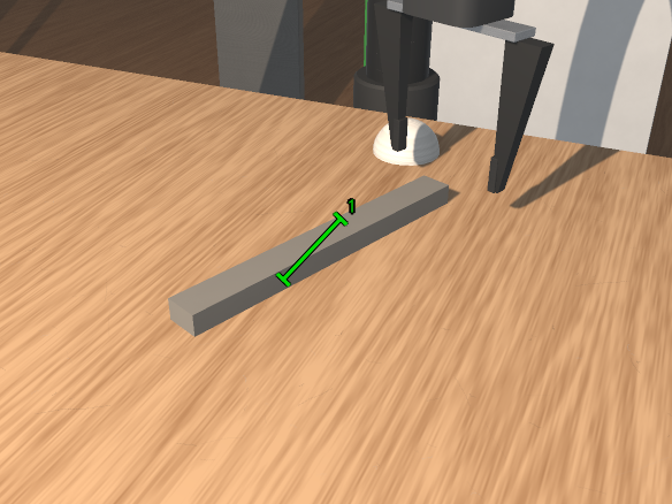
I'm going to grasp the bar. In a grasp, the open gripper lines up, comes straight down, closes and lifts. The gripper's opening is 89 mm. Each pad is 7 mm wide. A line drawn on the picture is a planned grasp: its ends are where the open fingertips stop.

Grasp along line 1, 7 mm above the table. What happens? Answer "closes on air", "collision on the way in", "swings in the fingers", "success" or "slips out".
collision on the way in
